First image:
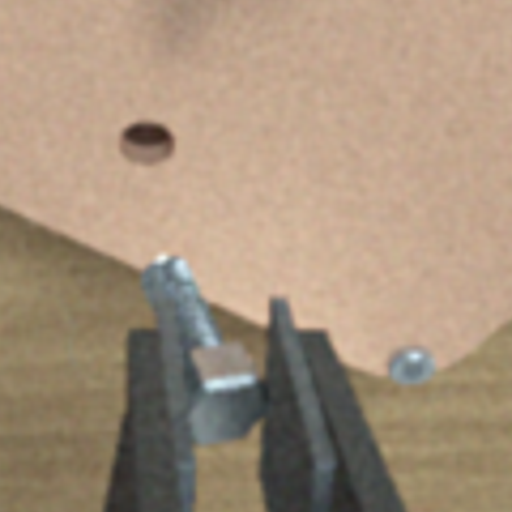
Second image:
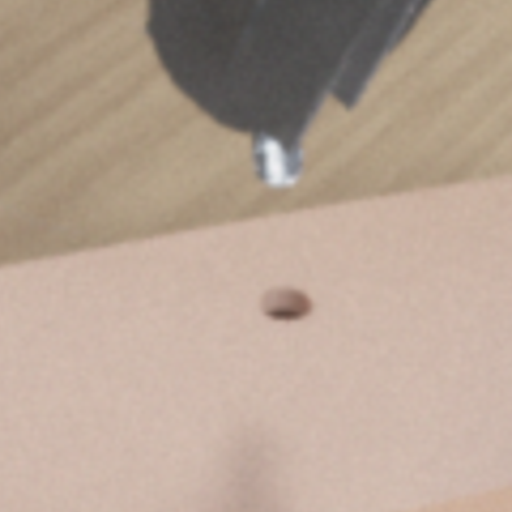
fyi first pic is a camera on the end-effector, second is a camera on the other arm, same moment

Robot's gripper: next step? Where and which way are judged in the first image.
Tilt the held bolt's tail end 17.1 deg left and 5.0 deg away from the camera, pivoting on its leading end. Shift the held bolt 2.5 mm left and 1.1 mm toward the camera. Then push it straight in.
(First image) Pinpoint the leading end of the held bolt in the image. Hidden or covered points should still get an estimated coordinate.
(164, 275)
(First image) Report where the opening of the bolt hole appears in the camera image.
(146, 143)
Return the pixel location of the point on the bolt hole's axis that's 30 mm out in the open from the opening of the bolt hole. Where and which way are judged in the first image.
(140, 325)
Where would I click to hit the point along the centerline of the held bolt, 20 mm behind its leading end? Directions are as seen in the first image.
(219, 396)
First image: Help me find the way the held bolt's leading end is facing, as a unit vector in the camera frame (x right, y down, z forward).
[-0.25, -0.68, 0.69]
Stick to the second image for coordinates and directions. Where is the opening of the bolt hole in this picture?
(284, 304)
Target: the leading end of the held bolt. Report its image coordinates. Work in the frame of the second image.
(278, 168)
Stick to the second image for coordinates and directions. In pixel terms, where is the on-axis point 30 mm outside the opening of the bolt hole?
(303, 99)
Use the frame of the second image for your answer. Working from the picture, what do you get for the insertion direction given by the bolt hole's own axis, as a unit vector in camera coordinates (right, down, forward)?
[-0.01, 0.67, 0.74]
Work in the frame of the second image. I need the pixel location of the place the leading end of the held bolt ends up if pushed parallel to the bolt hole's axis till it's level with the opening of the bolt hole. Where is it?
(266, 309)
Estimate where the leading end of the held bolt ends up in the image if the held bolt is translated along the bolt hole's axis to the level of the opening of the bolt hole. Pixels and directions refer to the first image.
(167, 151)
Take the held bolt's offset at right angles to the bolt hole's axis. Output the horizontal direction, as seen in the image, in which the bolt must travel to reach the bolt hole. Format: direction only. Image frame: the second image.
right
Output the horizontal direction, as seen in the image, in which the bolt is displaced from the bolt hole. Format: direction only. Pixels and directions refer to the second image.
left
